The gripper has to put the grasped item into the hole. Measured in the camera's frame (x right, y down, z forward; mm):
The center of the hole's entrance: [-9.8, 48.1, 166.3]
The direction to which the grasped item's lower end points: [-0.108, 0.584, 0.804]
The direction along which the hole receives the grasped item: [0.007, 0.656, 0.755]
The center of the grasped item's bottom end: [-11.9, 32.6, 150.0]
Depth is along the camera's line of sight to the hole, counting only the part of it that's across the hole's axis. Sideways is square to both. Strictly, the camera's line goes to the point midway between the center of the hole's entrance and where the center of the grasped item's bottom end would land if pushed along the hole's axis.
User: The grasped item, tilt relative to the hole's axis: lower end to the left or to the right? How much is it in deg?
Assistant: left, 5.7°
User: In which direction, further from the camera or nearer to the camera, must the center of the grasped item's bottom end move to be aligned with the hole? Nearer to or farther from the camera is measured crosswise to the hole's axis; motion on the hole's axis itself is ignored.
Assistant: nearer
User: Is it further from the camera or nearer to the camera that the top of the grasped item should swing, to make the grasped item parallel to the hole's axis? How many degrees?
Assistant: further, 6.0°
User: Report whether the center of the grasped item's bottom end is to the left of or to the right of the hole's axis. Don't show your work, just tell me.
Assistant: left
